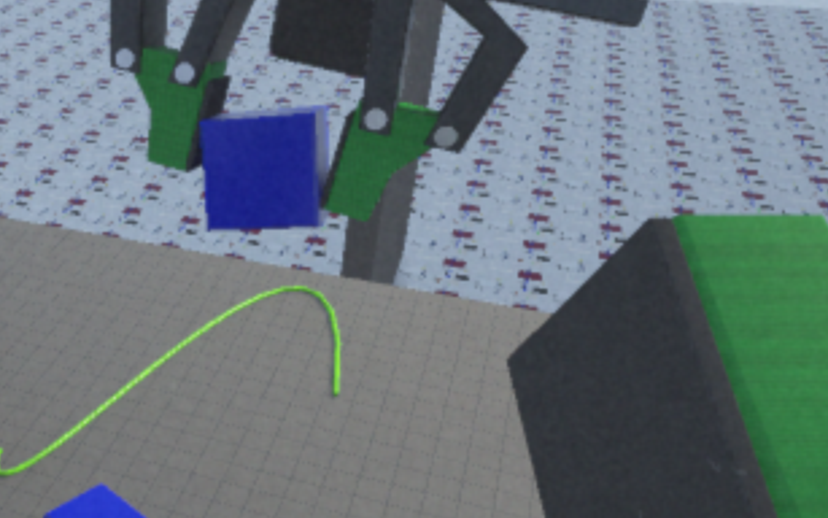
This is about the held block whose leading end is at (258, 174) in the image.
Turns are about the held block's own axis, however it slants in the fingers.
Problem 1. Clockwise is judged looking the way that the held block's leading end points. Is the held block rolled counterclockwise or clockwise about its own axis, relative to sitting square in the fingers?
Clockwise
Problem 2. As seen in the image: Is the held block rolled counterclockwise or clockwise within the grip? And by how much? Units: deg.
Counterclockwise, 18 degrees
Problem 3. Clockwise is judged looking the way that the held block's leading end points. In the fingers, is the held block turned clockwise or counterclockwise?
Clockwise
